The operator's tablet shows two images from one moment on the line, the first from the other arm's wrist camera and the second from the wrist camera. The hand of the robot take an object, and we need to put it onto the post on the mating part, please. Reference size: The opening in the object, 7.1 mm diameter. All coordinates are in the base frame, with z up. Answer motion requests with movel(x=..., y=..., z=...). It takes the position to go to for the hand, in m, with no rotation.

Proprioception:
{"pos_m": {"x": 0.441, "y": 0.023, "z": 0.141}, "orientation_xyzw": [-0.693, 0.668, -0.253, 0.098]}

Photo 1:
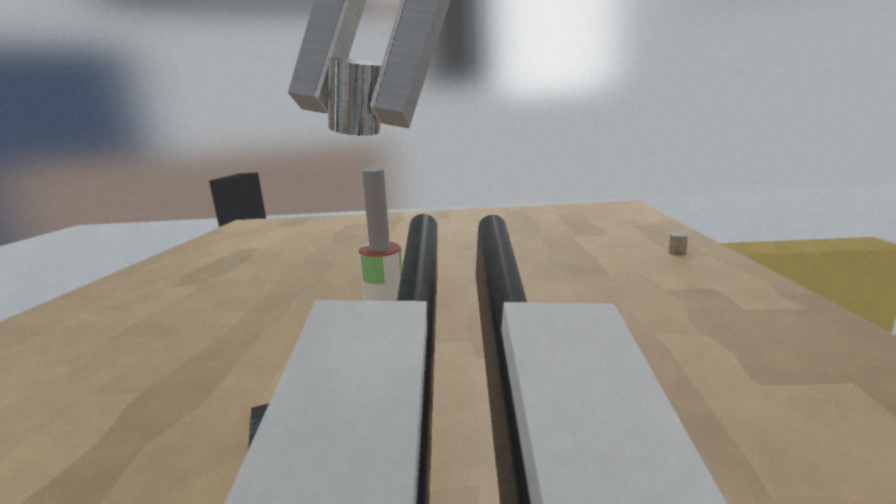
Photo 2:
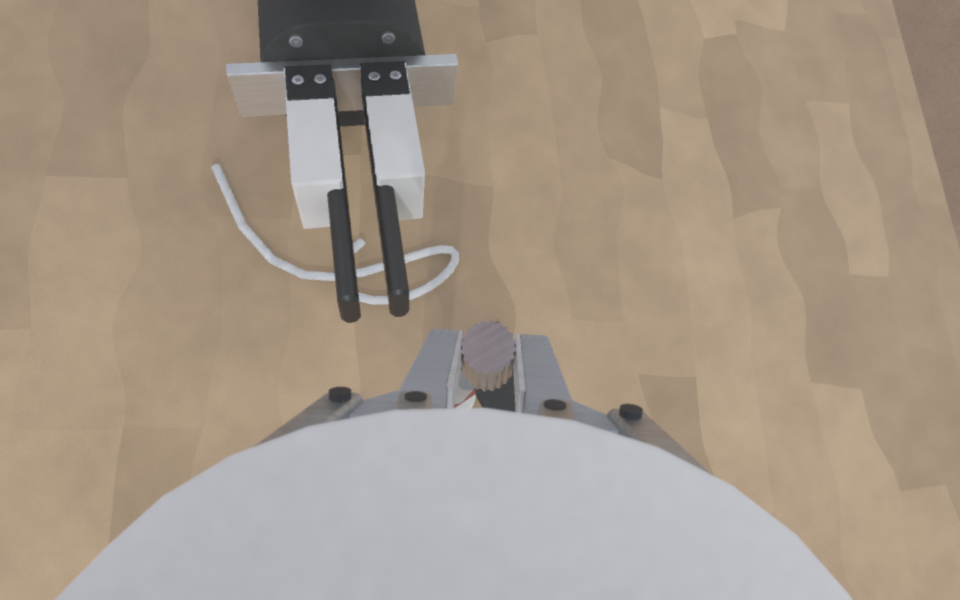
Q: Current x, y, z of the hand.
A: {"x": 0.441, "y": 0.023, "z": 0.141}

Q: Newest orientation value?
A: [-0.693, 0.668, -0.253, 0.098]

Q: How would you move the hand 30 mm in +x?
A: movel(x=0.471, y=0.023, z=0.141)
